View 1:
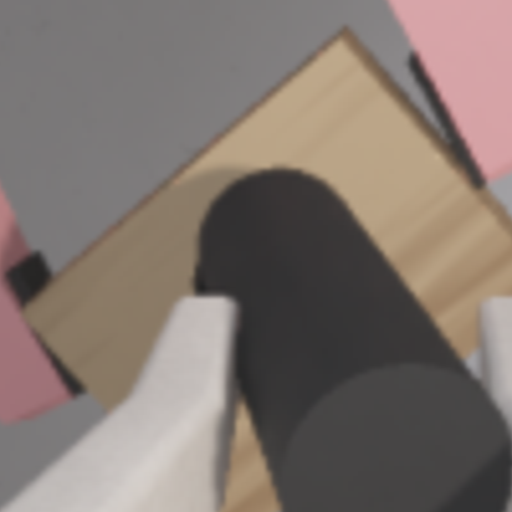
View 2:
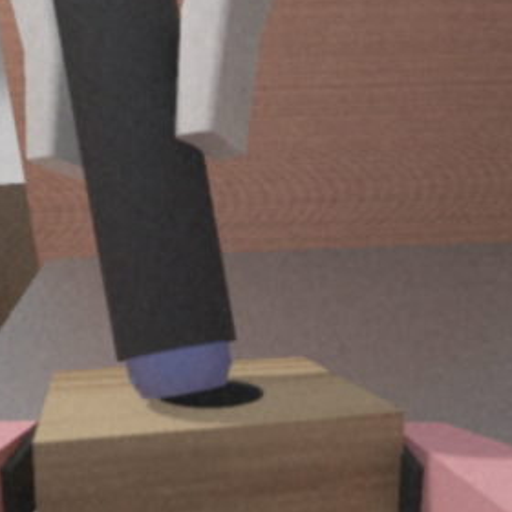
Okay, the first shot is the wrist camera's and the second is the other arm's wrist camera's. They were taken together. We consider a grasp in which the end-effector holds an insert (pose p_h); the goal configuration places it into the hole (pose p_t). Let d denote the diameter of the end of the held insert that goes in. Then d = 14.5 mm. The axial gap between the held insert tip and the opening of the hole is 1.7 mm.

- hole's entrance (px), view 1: (266, 284)
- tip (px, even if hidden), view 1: (267, 228)
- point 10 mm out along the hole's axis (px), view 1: (257, 308)
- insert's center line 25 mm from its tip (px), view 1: (311, 311)
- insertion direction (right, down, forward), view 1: [0.04, -0.11, 0.99]
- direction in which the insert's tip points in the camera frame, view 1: [-0.21, -0.21, 0.95]
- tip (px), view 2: (184, 391)
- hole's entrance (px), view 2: (210, 392)
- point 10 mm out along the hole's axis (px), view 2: (209, 326)
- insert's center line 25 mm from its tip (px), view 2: (153, 216)
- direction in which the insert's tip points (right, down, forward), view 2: [0.18, 0.98, -0.09]
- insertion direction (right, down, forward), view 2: [0.01, 0.99, 0.12]
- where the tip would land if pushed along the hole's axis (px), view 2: (184, 403)
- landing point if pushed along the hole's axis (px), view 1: (269, 224)

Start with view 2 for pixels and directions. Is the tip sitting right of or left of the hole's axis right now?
left

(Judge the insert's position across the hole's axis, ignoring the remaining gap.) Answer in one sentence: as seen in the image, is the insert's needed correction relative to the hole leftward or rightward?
Its needed correction is rightward.

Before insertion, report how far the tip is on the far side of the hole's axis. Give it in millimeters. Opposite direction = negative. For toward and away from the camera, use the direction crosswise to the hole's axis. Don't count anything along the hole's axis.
-6

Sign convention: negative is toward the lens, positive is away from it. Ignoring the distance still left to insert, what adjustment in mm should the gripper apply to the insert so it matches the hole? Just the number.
6

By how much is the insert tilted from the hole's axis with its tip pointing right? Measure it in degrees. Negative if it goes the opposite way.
10

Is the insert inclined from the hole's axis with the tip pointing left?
no

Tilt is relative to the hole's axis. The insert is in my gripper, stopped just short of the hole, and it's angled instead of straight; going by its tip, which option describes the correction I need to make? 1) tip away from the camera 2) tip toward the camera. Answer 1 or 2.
1
